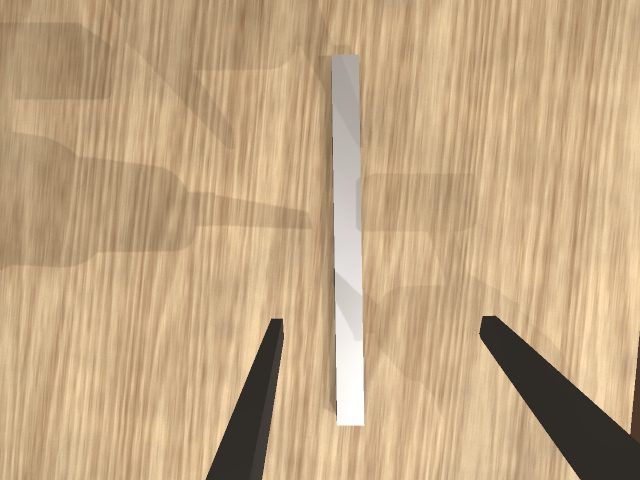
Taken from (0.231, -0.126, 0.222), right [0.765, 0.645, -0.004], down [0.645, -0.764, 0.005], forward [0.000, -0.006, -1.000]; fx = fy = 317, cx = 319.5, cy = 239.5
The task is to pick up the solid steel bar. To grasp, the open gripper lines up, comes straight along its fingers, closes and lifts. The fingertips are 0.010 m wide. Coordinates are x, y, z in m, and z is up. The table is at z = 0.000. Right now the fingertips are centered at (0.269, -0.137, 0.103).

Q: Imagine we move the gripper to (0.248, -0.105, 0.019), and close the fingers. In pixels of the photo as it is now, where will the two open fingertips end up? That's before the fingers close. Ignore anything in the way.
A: (304, 231) and (420, 230)

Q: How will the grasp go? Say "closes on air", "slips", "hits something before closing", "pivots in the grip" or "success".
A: closes on air

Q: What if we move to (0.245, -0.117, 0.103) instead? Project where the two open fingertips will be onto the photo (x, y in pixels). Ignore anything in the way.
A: (266, 245) and (464, 242)

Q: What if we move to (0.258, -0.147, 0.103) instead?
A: (241, 329) and (438, 326)
